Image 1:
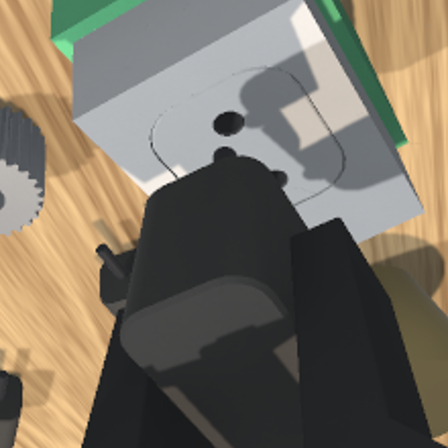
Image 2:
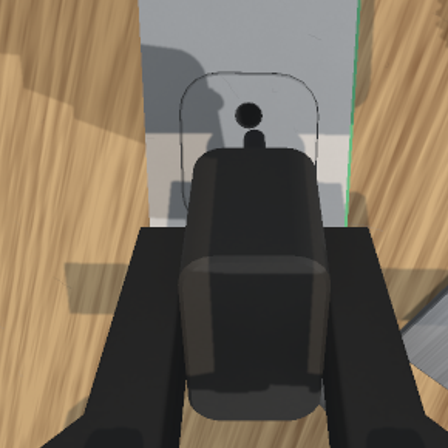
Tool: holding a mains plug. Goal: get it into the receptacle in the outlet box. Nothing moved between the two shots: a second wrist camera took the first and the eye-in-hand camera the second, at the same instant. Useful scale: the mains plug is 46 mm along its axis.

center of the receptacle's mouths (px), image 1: (252, 153)
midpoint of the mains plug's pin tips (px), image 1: (250, 192)
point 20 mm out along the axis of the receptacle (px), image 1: (271, 230)
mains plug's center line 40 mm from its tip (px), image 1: (250, 356)
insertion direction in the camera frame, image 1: [-0.17, -0.69, 0.70]
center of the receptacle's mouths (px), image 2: (248, 155)
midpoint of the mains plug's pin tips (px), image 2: (254, 174)
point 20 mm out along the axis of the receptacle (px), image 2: (241, 191)
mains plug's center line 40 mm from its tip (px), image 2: (254, 320)
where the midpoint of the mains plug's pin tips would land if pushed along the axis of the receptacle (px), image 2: (256, 158)
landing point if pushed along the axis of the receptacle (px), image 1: (242, 156)

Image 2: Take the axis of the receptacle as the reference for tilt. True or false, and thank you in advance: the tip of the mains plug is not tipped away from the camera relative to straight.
True

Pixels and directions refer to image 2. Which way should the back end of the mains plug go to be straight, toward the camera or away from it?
Toward the camera, by 13°.

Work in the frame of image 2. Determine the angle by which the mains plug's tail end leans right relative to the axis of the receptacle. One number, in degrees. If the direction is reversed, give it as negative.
5

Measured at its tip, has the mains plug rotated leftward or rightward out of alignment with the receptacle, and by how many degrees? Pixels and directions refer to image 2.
Leftward, 5°

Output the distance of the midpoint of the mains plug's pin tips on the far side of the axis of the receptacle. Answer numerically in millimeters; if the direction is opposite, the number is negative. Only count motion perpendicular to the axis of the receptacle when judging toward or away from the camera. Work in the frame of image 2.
0.2

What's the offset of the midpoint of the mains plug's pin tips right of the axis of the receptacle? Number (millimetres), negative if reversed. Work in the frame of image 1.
-2.0

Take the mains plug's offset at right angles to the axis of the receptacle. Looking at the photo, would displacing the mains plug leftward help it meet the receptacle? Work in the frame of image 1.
No
